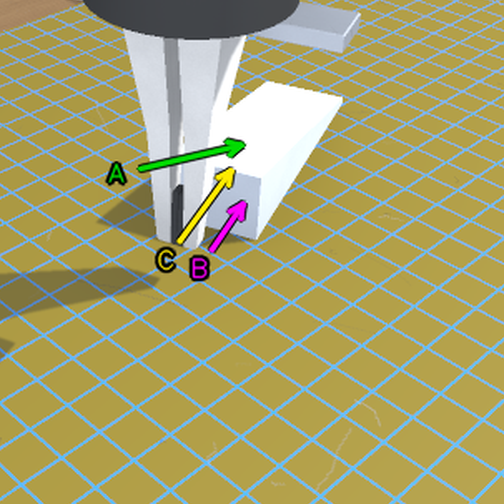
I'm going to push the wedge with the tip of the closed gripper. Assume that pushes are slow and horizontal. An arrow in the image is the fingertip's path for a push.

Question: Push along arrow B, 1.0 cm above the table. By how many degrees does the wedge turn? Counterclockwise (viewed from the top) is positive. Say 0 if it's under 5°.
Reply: 0
